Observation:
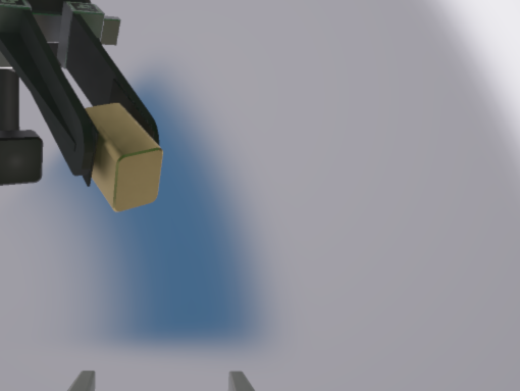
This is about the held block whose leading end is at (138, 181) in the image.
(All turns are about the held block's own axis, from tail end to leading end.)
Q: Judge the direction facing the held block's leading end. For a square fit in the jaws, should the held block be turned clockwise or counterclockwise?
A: clockwise

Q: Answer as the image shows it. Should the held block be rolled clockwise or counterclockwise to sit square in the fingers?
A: clockwise

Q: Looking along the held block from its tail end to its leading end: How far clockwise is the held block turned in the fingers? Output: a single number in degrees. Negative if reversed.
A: 6
